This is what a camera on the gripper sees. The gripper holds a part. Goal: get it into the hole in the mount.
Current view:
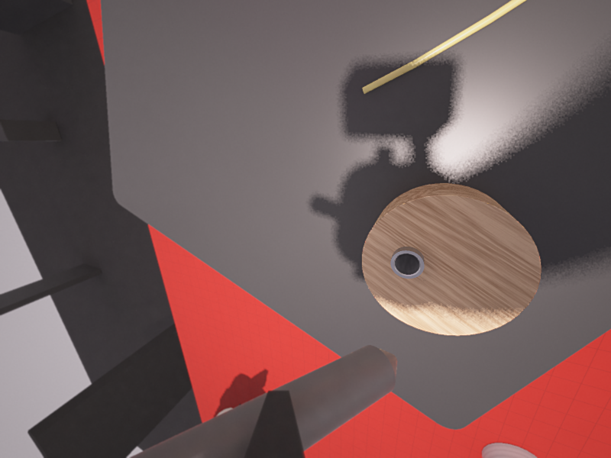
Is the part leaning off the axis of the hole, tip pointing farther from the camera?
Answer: yes
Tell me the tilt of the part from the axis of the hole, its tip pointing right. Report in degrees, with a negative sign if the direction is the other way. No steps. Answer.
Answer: +31
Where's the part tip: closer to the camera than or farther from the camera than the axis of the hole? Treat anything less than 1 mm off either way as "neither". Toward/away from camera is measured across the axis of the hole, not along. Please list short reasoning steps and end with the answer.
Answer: Tip at (392, 358), hole at (406, 264)
Gap along the axis ≈ 85.7 mm
Pushed straight in, it lands at (408, 259)
Its miss has a component of 5.8 px closer to the camera
Scale that way ≈ 1.34 px/mm
Offset = 5.8 / 1.34 = 4.3 mm
Answer: closer
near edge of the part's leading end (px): (394, 354)
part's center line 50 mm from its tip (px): (267, 430)
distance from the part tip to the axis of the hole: 4.4 mm
